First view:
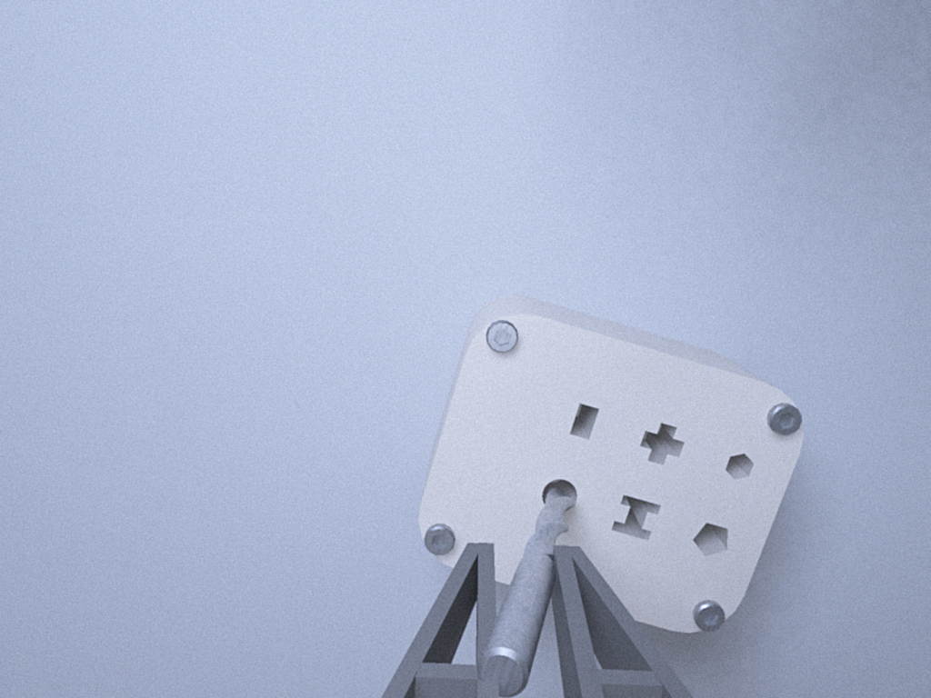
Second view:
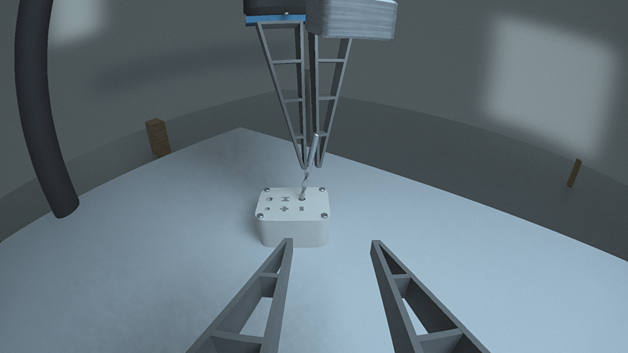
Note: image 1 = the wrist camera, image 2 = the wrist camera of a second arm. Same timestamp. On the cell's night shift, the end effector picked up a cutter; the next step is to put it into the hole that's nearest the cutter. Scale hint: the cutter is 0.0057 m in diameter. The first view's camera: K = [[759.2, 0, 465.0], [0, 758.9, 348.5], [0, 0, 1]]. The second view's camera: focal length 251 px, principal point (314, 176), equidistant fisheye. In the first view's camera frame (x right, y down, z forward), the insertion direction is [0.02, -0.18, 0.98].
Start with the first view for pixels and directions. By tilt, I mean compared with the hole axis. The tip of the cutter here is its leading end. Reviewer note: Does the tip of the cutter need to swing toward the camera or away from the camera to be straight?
The tip needs to swing 7° toward the camera.

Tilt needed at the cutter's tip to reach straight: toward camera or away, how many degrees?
Toward, 7°

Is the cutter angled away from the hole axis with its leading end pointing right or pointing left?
right
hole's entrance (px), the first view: (559, 495)
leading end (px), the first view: (561, 497)
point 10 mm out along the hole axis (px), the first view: (565, 516)
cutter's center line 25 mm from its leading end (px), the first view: (546, 543)
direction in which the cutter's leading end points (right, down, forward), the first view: [0.22, -0.10, 0.97]
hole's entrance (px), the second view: (301, 198)
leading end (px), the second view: (301, 198)
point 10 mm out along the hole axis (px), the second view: (301, 189)
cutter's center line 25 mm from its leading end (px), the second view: (306, 175)
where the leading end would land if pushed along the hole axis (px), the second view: (301, 198)
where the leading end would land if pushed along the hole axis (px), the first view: (561, 496)

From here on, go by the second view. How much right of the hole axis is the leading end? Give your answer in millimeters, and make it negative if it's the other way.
-0.4
